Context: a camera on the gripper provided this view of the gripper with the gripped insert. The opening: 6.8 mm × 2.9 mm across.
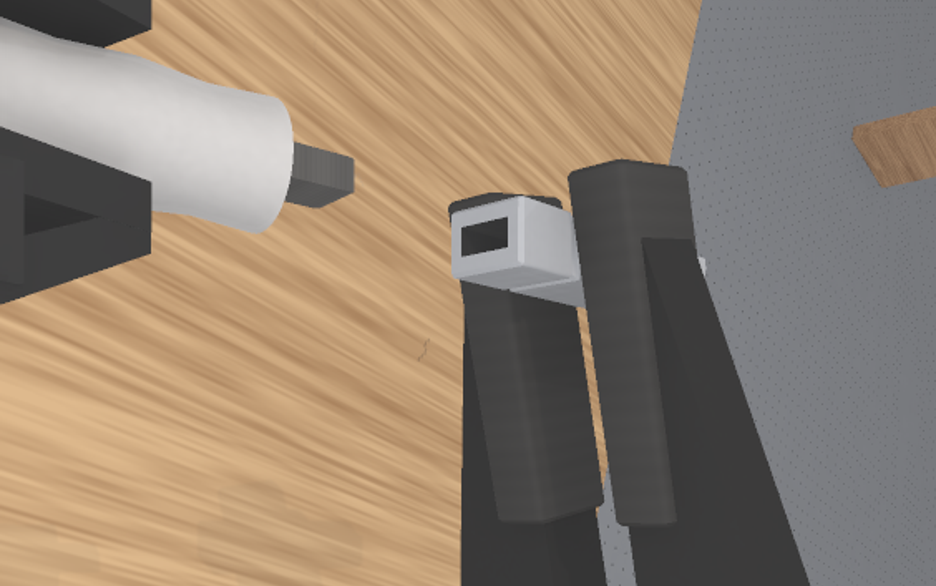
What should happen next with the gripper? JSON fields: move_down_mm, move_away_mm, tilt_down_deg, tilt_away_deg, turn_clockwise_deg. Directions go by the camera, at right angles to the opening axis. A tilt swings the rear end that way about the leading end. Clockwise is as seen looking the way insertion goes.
{"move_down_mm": 0.8, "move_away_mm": 3.1, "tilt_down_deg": -2, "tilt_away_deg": -8, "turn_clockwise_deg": 0}
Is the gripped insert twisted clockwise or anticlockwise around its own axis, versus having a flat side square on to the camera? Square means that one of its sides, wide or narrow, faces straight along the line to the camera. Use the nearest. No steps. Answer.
Anticlockwise
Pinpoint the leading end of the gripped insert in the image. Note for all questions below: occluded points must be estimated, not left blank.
[336, 184]
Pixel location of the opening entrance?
[483, 237]
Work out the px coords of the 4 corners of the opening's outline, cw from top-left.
[461, 227], [507, 216], [507, 247], [461, 257]
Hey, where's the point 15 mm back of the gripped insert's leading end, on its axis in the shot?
[112, 129]
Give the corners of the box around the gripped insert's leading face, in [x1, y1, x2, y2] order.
[319, 158, 355, 209]
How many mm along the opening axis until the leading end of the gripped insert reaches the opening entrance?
17 mm
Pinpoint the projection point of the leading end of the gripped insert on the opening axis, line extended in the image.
[314, 189]
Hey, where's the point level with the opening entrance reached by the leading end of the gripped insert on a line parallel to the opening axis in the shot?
[506, 234]
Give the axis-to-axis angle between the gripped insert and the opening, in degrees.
8
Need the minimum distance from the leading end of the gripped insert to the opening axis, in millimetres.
3
